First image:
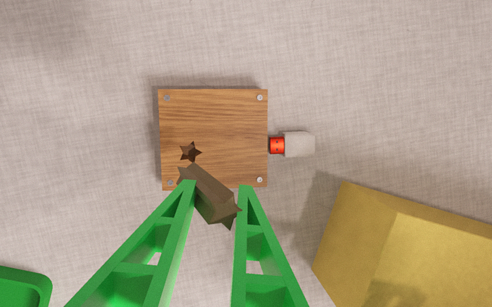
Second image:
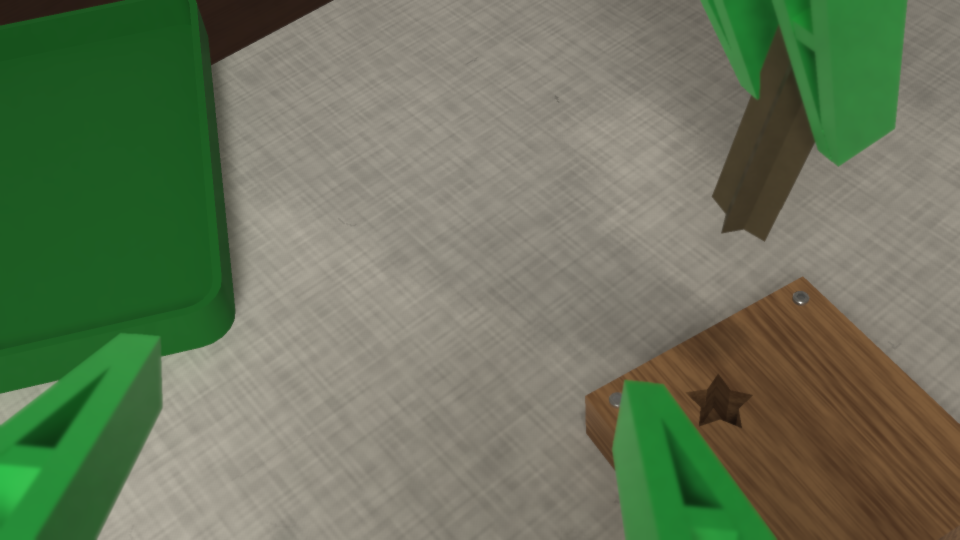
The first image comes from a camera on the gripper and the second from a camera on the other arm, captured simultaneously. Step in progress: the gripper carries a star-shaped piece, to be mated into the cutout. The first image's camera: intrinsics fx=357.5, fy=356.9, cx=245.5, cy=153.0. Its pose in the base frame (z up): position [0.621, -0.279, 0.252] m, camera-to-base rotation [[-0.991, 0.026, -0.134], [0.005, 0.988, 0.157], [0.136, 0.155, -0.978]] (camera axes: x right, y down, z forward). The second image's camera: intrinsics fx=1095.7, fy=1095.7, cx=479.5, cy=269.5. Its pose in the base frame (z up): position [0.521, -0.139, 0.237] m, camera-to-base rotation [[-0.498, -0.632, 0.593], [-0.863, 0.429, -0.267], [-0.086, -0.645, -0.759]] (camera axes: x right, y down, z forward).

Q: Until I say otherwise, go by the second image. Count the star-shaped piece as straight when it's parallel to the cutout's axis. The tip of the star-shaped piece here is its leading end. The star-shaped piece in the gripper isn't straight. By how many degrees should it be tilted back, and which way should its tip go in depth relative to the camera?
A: 10.1°, tip toward the camera

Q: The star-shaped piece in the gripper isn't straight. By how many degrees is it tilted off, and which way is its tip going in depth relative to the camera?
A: 10.1°, tip away from the camera

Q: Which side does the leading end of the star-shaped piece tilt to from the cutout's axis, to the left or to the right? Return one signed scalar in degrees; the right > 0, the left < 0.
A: -8.9

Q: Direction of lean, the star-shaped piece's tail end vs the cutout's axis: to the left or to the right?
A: Right

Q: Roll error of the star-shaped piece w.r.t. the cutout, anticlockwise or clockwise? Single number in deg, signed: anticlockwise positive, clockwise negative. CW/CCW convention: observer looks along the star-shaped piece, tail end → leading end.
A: -5.9

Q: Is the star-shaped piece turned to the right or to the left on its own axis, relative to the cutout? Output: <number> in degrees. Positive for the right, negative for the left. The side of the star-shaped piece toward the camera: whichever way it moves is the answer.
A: -5.9

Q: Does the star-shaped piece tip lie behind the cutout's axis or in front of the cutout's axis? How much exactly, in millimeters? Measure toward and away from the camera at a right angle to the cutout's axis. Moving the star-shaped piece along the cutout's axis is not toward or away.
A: In front, 0.6 mm

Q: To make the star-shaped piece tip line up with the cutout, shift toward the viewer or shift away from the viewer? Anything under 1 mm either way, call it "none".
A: none

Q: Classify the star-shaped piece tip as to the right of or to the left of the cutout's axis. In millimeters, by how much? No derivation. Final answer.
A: Left, 0.3 mm
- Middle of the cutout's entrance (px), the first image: (189, 152)
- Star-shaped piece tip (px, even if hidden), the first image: (188, 174)
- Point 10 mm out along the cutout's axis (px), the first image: (189, 155)
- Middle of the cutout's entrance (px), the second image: (719, 402)
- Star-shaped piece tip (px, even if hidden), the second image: (744, 214)
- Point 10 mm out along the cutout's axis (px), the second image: (722, 378)
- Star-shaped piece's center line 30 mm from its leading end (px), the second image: (787, 119)
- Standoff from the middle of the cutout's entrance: 65.3 mm
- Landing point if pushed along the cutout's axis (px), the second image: (717, 404)
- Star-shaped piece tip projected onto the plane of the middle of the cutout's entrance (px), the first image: (190, 153)
